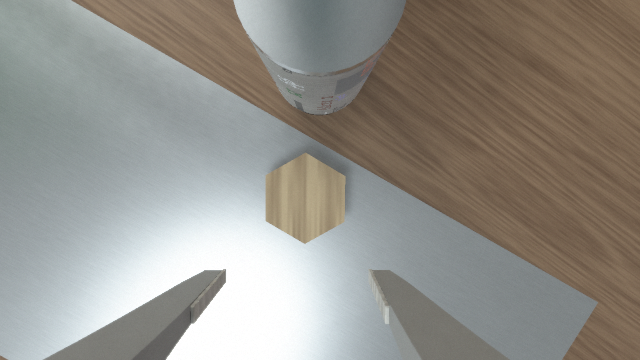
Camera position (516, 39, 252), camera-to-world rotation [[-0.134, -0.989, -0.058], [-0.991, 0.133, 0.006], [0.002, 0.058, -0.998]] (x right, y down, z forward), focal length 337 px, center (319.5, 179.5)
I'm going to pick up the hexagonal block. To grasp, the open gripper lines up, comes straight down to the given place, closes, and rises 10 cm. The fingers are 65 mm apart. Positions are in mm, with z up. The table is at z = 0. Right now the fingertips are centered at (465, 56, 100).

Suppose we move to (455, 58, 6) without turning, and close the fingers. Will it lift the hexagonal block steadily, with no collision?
No.
